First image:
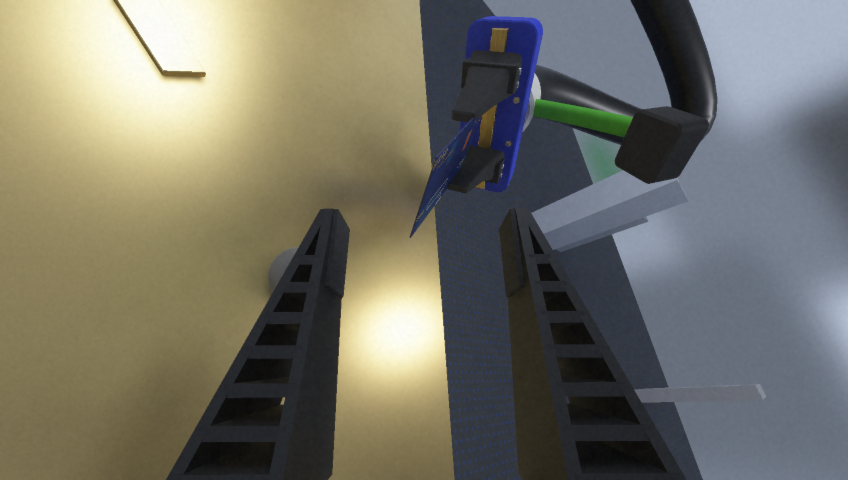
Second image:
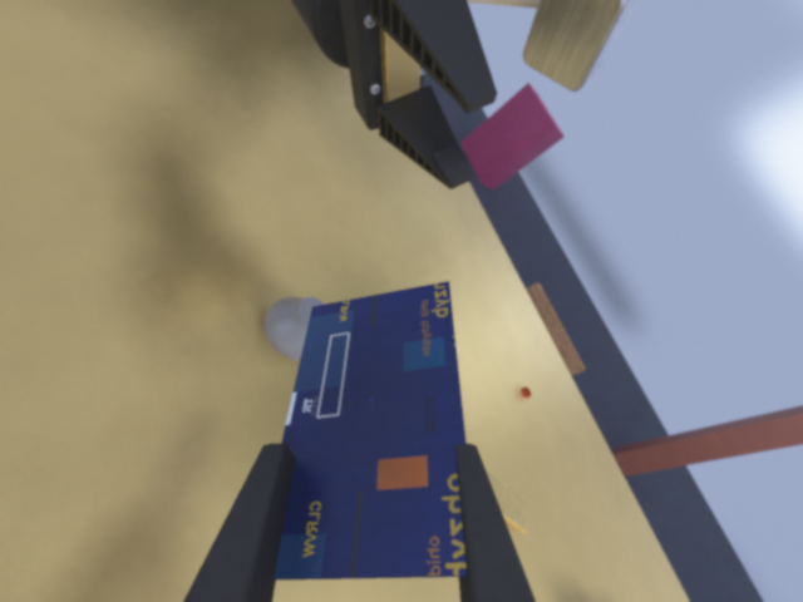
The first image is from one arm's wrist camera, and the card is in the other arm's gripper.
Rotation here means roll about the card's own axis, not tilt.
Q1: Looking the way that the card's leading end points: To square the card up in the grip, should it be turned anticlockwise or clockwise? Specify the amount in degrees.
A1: clockwise, 16°
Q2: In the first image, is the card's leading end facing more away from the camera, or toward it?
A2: toward
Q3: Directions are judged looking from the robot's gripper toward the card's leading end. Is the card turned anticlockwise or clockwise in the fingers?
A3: anticlockwise
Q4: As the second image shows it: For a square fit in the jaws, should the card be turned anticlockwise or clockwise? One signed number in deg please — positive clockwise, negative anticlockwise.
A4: 16
